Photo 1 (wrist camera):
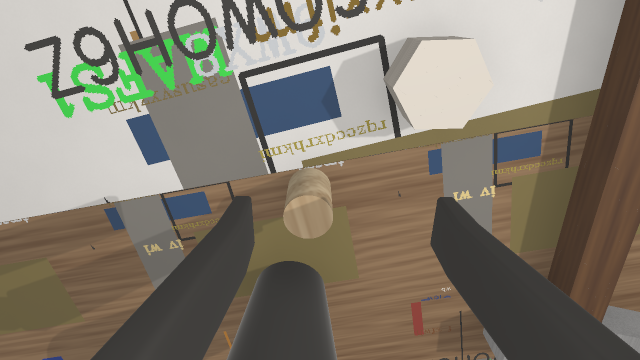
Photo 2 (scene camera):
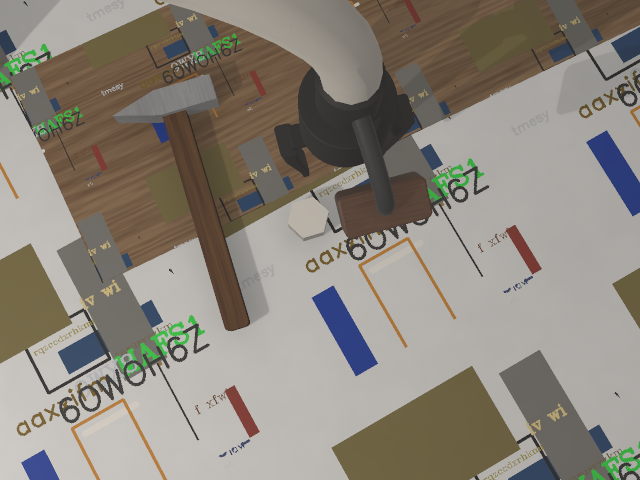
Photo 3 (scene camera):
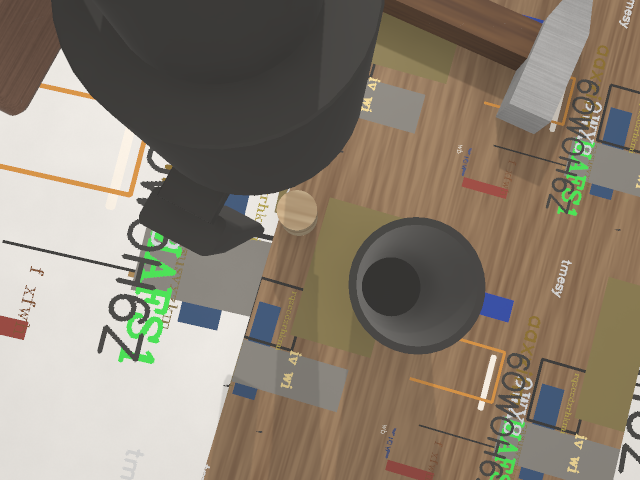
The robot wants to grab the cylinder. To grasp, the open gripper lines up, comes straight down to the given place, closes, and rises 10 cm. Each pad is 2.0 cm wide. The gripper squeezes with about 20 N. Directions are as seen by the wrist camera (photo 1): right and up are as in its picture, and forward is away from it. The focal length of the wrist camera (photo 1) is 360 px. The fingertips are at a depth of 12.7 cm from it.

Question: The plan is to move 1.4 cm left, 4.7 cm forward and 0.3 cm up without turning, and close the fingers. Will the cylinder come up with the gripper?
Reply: Yes.

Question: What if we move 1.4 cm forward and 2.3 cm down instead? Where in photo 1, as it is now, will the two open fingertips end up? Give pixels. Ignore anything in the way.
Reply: (259, 277) and (422, 277)

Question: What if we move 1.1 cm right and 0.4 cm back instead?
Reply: (282, 222) and (468, 223)
